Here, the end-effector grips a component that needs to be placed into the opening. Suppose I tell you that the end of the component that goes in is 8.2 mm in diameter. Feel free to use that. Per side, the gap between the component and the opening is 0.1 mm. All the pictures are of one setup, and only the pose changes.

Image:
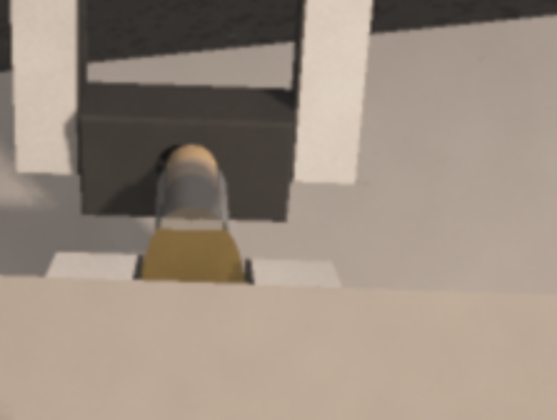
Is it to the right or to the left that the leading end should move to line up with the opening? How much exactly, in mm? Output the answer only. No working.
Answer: 1.8 mm left

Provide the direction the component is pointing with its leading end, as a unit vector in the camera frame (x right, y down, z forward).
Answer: [0.00, -0.52, 0.85]

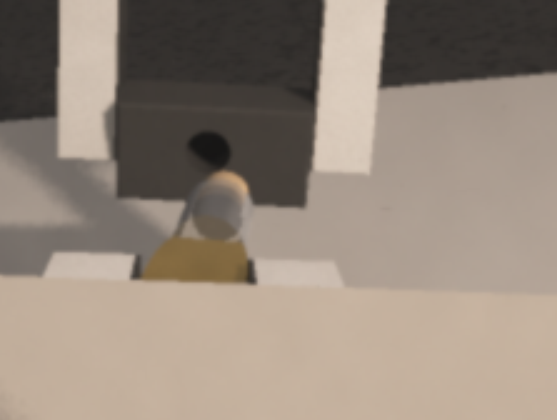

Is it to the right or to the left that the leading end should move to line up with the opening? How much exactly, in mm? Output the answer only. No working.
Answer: 3.8 mm left

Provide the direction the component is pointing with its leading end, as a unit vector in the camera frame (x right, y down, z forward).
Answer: [0.14, -0.40, 0.90]

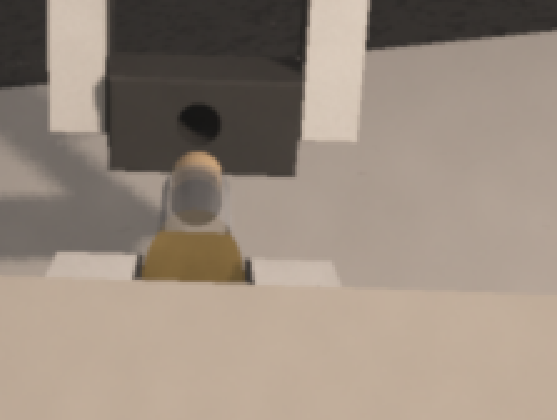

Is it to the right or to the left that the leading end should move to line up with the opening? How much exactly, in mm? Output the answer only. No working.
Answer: 0.0 mm

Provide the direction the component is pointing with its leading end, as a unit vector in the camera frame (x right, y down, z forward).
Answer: [0.02, -0.49, 0.87]

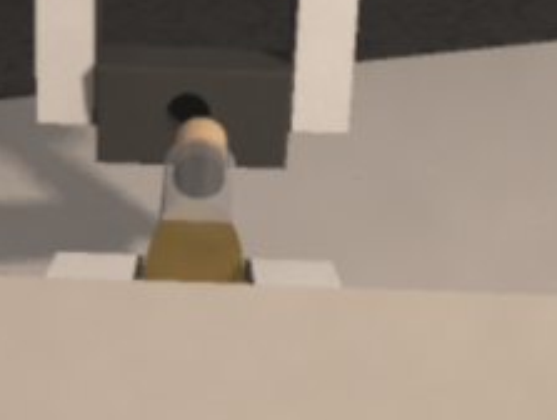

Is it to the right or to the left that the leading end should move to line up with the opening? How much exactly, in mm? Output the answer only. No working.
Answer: 2.5 mm left

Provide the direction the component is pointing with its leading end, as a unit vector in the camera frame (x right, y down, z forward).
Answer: [0.04, -0.63, 0.77]

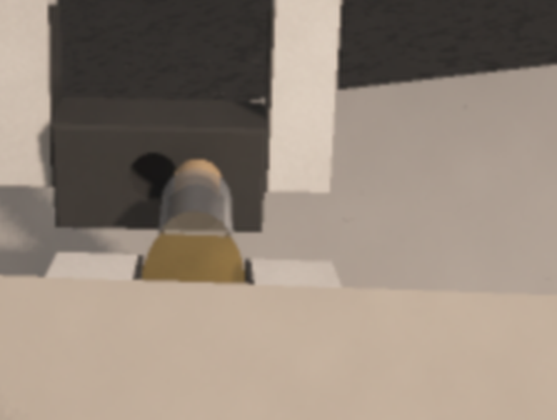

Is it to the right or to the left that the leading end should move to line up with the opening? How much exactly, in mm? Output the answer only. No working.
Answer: 7.5 mm left

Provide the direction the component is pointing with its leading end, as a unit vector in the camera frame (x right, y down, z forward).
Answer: [0.02, -0.46, 0.89]
